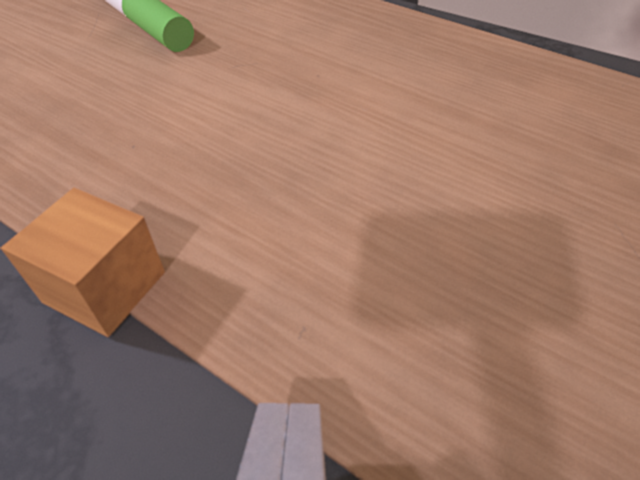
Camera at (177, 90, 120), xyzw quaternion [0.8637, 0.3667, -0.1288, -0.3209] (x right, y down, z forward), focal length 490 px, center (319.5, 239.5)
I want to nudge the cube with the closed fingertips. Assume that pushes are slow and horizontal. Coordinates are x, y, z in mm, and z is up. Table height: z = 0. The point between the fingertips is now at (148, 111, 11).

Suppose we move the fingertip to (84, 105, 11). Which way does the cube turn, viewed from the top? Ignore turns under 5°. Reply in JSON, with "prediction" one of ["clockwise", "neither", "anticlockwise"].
{"prediction": "neither"}

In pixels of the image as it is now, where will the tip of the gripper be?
(114, 281)

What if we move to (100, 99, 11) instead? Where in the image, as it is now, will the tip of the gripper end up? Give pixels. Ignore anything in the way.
(124, 334)

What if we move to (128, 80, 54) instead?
(15, 392)

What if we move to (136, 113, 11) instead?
(260, 396)

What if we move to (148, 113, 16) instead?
(295, 429)

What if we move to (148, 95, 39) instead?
(207, 457)

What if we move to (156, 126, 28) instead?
(368, 391)
